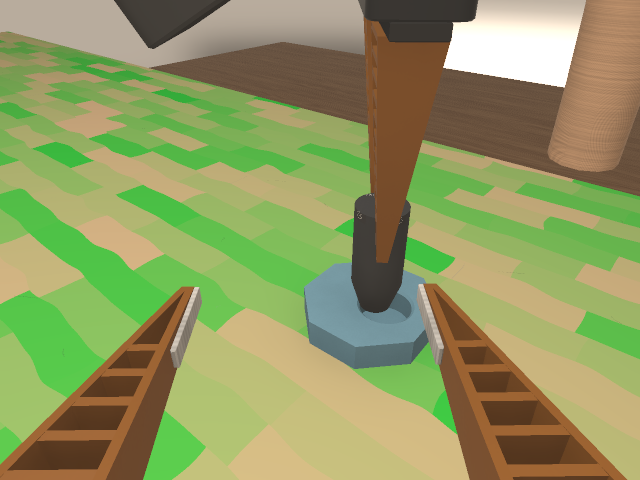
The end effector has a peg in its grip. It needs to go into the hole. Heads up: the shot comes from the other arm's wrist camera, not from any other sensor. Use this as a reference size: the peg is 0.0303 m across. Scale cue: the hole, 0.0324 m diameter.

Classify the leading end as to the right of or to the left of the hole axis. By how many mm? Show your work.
Leading end at (374,302), hole at (385,304)
Gap along the axis ≈ 1.2 mm
Pushed straight in, it lands at (374,304)
Its miss has a component of 11.2 px to the left
Scale that way ≈ 1.62 px/mm
Offset = 11.2 / 1.62 = 6.9 mm
=> Left, 6.9 mm
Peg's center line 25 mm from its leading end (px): (377,270)
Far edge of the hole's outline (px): (386,288)
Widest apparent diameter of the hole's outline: 52 px
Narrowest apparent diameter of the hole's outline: 33 px
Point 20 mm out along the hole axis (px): (388,278)
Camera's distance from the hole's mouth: 29.7 cm
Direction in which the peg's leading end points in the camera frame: [0.00, 0.84, 0.54]
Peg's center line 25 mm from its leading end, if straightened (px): (377,270)
